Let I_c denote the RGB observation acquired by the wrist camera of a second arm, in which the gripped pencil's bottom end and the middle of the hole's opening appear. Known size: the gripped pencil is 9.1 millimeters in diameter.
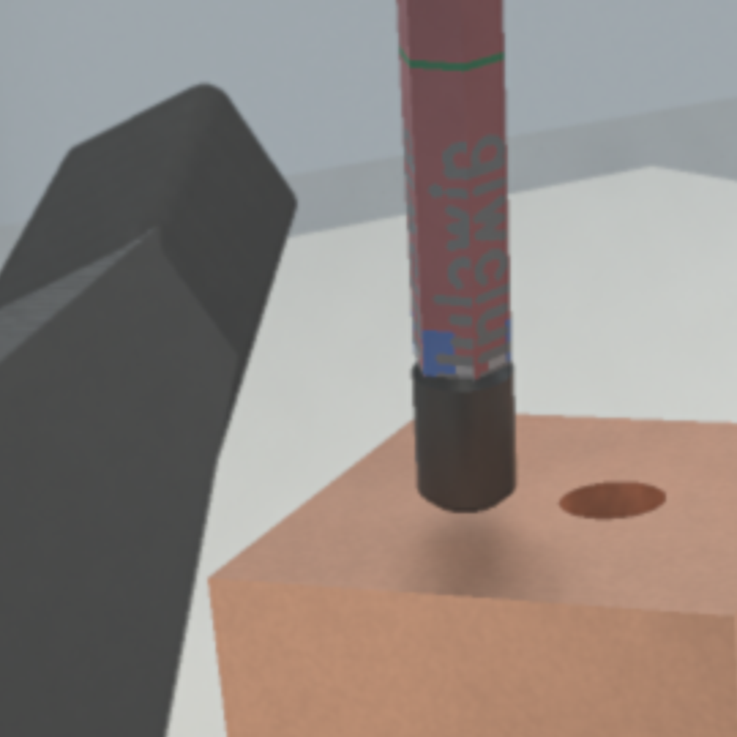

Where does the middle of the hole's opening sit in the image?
(612, 499)

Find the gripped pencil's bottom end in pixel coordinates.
(467, 493)

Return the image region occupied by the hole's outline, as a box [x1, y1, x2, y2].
[558, 481, 666, 519]

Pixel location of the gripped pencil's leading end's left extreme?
(428, 495)

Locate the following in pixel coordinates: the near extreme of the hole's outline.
(616, 519)

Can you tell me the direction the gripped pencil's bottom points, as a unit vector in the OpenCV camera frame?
[0.00, 0.91, 0.41]

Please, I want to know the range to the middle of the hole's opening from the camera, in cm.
17.8 cm

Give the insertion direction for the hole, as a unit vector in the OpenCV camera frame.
[0.06, 0.97, 0.25]

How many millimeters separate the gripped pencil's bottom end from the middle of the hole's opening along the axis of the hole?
2.3 mm

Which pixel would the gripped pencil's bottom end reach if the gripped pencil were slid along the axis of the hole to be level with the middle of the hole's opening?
(469, 517)

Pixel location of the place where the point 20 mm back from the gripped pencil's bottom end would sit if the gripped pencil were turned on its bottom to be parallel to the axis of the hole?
(449, 280)

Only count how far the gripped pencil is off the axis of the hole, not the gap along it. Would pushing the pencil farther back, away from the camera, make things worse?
No

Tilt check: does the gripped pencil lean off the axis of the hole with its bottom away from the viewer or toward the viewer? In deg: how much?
9.7° away

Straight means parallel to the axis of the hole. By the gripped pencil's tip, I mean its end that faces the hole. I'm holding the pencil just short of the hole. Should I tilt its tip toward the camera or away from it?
Toward the camera.

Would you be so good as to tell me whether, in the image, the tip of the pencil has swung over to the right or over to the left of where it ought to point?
It has swung 2.7° over to the left.

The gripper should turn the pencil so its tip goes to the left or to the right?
So the tip goes to the right.

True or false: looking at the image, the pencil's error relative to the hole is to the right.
False

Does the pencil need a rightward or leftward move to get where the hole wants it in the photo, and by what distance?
Rightward, 13.2 mm
